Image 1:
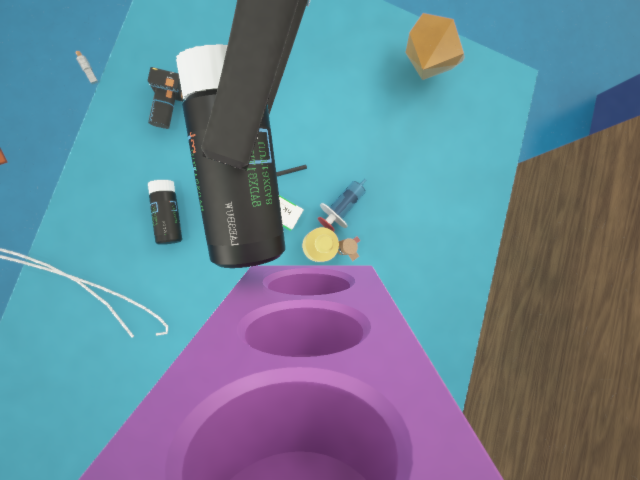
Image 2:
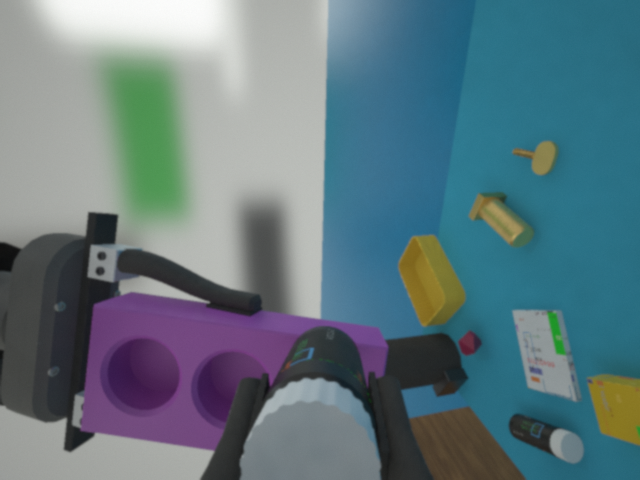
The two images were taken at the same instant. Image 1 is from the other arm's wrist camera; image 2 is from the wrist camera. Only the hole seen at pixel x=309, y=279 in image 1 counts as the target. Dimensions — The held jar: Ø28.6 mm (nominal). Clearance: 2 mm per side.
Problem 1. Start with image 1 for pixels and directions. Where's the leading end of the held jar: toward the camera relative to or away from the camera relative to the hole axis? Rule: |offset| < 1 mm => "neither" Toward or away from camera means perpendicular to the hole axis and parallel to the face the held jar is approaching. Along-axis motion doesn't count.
neither
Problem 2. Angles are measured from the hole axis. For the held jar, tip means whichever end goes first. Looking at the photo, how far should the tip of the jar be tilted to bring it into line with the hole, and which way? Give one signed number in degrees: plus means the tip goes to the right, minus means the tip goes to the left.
-5.9°
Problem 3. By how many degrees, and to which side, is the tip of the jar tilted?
5.9° to the right
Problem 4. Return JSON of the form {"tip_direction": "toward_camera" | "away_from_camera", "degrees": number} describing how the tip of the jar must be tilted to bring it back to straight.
{"tip_direction": "toward_camera", "degrees": 1.9}
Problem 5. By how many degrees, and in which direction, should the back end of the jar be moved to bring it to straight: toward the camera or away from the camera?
1.9°, away from the camera
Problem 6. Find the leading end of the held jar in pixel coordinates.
[249, 258]
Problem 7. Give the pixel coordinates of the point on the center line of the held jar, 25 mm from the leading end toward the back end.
[239, 192]
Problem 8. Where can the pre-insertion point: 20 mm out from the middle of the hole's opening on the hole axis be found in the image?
[308, 230]
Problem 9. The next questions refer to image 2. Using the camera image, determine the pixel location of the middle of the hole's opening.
[324, 403]
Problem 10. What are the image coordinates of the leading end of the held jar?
[324, 360]
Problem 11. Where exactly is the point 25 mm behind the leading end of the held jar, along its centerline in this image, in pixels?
[321, 384]
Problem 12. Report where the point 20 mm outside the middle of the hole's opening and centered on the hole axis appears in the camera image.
[324, 432]
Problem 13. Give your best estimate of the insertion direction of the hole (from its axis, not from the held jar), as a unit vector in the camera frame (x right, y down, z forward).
[0.03, -0.05, 1.00]
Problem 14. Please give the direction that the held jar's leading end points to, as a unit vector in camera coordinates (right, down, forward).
[0.06, 0.06, 1.00]
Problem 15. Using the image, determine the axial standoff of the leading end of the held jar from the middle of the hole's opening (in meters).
0.0095
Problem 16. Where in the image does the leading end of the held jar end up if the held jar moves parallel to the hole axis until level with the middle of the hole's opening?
[325, 351]
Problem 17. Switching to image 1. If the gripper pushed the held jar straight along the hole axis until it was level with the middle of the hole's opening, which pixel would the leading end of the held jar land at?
[250, 282]
